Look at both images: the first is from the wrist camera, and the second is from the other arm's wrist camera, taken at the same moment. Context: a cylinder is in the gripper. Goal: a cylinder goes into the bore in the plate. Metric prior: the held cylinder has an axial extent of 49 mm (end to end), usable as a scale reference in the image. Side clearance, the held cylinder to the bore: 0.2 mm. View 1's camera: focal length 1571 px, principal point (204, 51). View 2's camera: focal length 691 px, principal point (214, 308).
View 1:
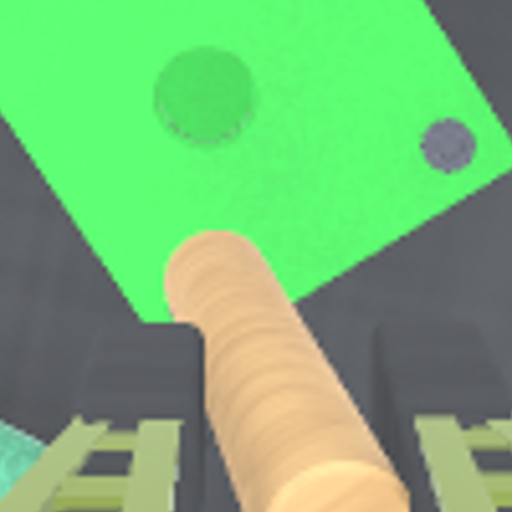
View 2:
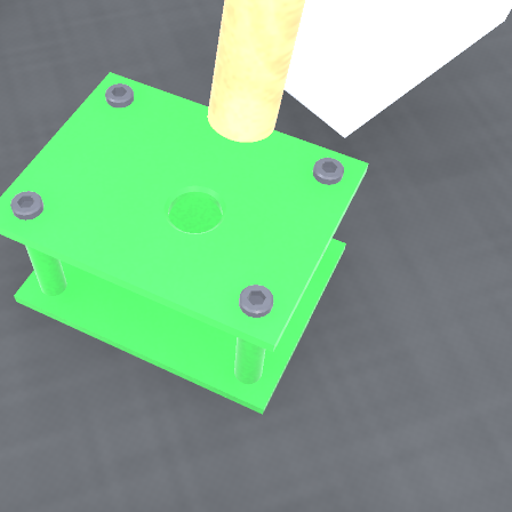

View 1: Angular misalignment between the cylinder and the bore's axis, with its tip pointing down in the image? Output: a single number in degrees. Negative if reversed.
+1
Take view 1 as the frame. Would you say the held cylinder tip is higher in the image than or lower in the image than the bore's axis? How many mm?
lower, 10.2 mm
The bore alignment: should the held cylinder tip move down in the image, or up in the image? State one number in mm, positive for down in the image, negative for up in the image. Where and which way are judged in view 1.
-10.2
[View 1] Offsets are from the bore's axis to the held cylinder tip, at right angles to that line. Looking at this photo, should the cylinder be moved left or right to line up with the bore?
It should be moved left.
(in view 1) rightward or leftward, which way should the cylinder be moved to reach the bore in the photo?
leftward
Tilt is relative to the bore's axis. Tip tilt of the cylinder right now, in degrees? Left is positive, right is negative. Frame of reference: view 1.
+9°
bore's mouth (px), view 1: (205, 98)
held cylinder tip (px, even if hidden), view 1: (215, 279)
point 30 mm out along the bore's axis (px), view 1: (198, 168)
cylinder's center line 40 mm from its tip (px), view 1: (309, 474)
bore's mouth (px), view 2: (195, 209)
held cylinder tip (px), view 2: (240, 122)
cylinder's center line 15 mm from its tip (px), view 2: (262, 12)
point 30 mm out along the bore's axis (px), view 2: (192, 58)
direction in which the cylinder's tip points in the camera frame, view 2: [-0.13, 0.60, 0.79]
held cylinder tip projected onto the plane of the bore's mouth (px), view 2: (233, 248)
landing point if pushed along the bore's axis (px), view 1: (219, 199)
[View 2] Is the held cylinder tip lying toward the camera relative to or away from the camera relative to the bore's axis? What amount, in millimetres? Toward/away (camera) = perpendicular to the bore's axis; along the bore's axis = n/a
toward, 8.1 mm
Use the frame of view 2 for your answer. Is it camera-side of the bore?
Yes.
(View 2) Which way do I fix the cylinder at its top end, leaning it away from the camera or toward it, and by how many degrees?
Toward the camera, 5°
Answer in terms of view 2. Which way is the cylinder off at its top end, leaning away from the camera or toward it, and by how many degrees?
Away from the camera, 5°
